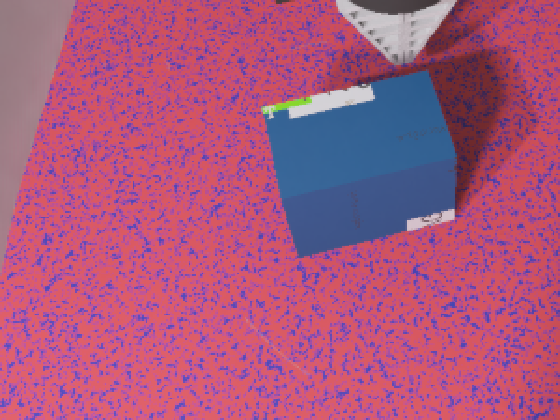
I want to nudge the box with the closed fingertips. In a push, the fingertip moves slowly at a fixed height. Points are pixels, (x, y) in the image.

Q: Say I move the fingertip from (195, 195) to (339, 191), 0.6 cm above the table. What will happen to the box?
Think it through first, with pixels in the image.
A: In the image, it goes mostly right.
The center of mass is at (362, 165). Projected to the push's height, it's at (365, 190).
The push's line passes through the center of mass.
Pushing right, through the center of mass, slides it with almost no turn.
Answer: It slides along with almost no turn.
